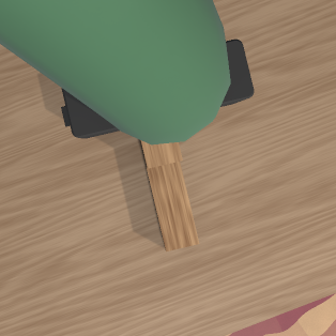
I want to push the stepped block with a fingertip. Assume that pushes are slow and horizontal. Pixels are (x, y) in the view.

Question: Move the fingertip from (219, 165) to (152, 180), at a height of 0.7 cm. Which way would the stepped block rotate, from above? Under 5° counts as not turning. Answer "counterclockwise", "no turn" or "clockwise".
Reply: clockwise
